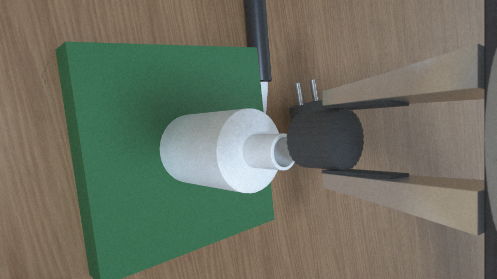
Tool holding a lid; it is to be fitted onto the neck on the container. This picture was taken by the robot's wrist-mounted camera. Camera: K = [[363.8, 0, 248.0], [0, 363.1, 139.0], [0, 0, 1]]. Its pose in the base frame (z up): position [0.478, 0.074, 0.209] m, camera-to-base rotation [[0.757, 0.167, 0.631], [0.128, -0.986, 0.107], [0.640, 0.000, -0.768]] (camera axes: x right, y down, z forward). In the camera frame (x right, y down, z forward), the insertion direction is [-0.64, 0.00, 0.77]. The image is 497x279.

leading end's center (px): (306, 139)
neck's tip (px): (284, 152)
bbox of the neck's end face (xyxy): [271, 133, 297, 170]
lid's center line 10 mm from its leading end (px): (325, 139)
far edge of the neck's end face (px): (297, 152)
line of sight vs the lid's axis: 49 degrees
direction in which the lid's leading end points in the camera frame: [-0.64, 0.00, 0.77]
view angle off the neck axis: 46 degrees
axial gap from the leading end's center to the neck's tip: 12.7 mm
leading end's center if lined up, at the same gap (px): (307, 152)
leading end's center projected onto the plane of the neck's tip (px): (283, 139)
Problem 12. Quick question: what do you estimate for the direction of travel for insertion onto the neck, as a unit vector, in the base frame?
[0.00, 0.00, -1.00]
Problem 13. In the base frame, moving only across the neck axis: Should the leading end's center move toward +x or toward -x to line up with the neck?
+x
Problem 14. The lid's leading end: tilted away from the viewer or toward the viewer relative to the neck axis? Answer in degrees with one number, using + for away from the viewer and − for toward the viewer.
0
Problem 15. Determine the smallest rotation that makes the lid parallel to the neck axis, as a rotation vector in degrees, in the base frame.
[0, 0, 0]
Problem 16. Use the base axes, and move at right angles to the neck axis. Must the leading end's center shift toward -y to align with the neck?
yes
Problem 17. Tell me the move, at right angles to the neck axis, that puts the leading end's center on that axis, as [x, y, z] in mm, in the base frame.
[1.6, -5.3, 0.0]
